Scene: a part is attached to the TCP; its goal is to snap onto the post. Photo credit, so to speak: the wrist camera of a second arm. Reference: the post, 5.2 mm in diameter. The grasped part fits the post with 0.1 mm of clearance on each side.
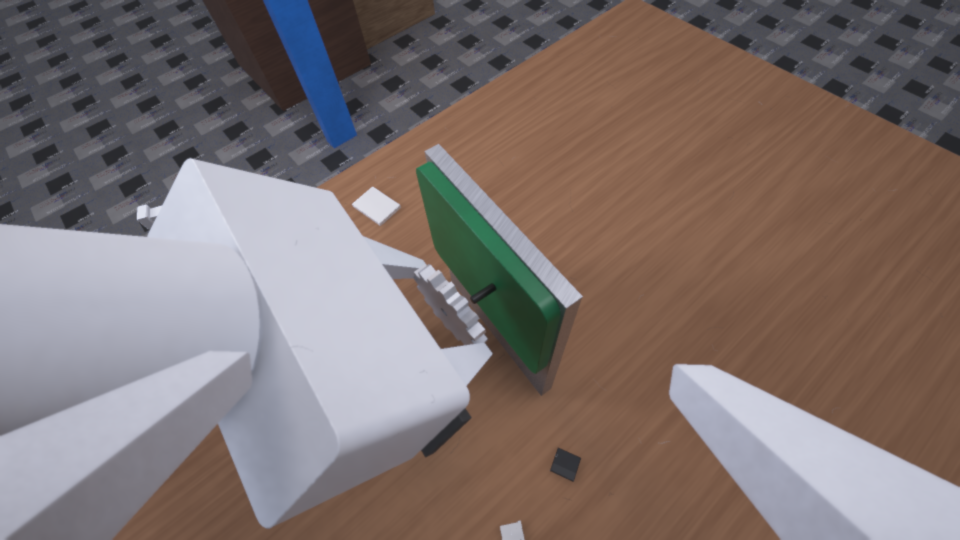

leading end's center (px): [454, 303]
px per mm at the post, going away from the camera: 0.3
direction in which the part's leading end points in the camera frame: [0.75, -0.59, 0.31]
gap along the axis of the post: 14.7 mm
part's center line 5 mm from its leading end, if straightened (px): [446, 308]
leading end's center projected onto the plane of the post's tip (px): [477, 288]
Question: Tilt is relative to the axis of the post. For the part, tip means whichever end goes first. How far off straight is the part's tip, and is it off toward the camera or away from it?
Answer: 3°, away from the camera
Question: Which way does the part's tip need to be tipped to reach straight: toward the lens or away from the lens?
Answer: Toward the lens, by 3°.
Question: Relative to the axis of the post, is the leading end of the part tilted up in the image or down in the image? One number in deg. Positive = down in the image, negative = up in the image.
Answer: -6
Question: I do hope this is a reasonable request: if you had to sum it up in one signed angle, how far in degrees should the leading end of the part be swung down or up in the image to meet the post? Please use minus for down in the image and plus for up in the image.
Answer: -6°
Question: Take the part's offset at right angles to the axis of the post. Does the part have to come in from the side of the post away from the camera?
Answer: No
